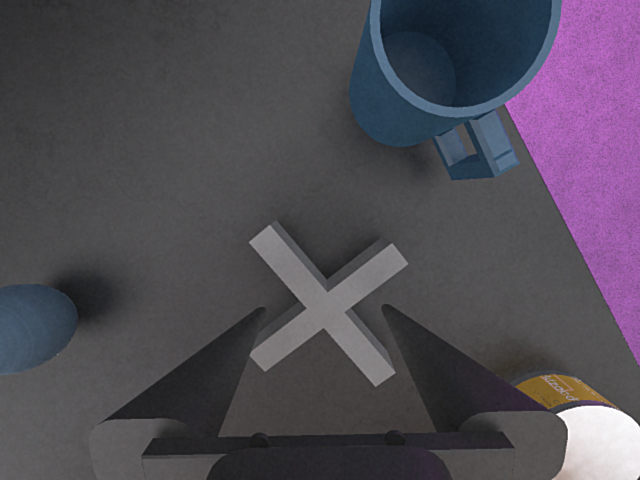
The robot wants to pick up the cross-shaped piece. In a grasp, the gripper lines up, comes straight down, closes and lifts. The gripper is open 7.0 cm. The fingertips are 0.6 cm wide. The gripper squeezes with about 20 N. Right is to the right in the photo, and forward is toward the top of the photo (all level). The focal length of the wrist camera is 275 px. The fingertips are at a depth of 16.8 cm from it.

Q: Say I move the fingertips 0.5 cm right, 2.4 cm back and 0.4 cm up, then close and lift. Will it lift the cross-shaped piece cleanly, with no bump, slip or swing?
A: No

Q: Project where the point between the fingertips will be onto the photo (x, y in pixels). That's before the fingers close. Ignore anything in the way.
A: (332, 348)

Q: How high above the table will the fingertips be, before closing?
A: 3.6 cm

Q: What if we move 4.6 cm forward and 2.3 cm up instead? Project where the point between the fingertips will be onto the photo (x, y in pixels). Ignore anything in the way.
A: (324, 243)

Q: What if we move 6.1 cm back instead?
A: (323, 397)

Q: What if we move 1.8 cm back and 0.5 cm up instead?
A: (323, 341)

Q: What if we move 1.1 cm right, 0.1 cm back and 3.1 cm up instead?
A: (346, 337)

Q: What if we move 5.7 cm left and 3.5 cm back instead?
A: (233, 361)
